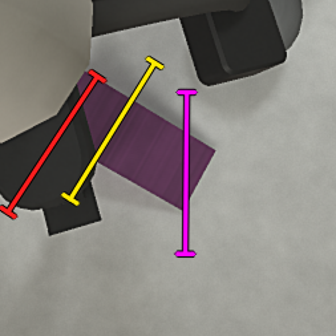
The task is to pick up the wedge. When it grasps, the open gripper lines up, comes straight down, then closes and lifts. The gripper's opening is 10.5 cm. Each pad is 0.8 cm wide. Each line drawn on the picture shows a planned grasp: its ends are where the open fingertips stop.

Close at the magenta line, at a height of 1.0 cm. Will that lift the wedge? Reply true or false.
false
